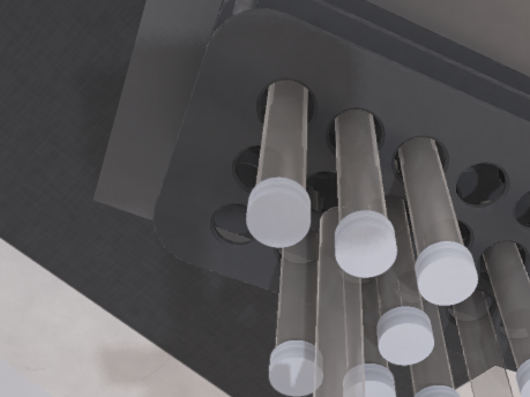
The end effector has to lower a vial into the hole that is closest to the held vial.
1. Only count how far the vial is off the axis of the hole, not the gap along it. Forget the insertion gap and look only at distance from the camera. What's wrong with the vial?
Too far from the camera.
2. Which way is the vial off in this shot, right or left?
It's off to the right.
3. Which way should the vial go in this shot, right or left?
It should go left.
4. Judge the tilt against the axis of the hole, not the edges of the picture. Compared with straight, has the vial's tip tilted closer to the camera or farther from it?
Closer to the camera.
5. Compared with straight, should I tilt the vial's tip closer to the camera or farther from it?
Farther from the camera.
